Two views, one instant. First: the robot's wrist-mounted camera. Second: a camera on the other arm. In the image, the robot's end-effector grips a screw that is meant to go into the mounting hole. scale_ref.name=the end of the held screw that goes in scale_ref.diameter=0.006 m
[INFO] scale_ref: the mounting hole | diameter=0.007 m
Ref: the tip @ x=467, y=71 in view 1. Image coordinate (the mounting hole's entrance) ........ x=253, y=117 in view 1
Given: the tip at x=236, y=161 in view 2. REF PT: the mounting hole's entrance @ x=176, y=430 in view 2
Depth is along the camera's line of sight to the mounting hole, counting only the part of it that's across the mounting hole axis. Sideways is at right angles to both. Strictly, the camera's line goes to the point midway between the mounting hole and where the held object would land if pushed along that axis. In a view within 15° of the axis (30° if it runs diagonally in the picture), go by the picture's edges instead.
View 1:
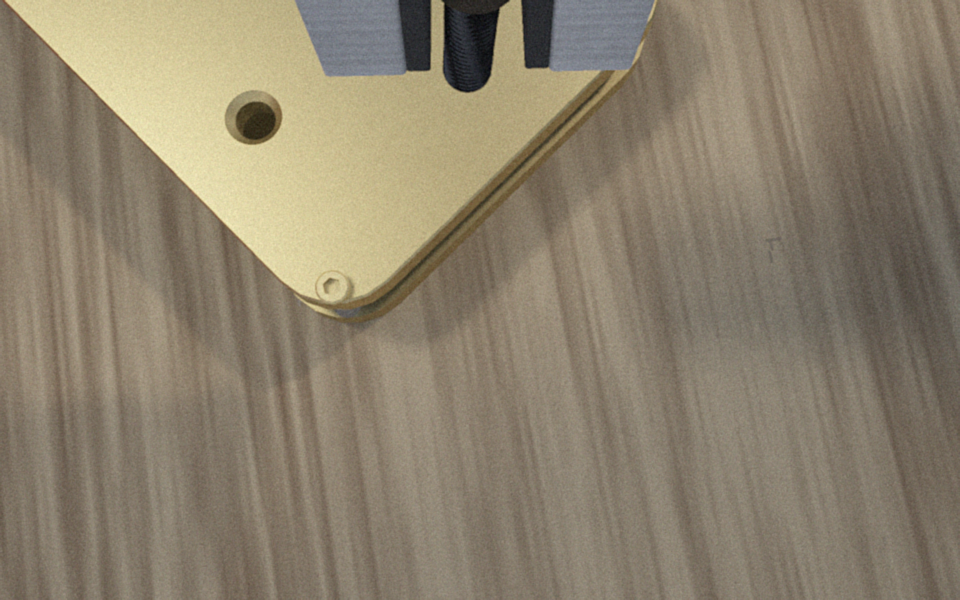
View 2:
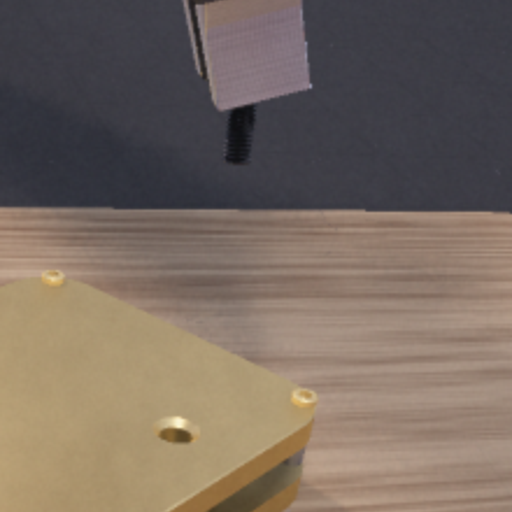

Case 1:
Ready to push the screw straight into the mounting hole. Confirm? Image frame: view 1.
No. Tilt the screw's tail end 4° left, pivoting on its tip. Shift the screw 30 mm left and 24 mm farther from the camera. Then guide it straight in.

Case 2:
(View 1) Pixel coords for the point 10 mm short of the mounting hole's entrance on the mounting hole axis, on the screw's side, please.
x=237, y=94

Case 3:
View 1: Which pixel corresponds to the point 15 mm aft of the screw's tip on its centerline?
x=471, y=7

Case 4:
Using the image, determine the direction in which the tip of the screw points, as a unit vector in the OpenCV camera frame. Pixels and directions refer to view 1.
[-0.05, 0.20, 0.98]

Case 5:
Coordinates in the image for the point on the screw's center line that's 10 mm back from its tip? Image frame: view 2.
x=241, y=113

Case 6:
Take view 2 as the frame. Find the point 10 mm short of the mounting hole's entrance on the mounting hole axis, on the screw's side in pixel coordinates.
x=183, y=387

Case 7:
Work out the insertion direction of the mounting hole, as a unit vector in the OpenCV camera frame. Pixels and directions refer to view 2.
[-0.11, 0.83, 0.55]

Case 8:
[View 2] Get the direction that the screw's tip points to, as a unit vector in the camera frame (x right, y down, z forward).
[-0.07, 0.86, 0.51]

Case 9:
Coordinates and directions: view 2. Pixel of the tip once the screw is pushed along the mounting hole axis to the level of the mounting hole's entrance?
x=206, y=346

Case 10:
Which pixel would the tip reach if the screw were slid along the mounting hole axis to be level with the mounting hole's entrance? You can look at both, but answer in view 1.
x=472, y=180
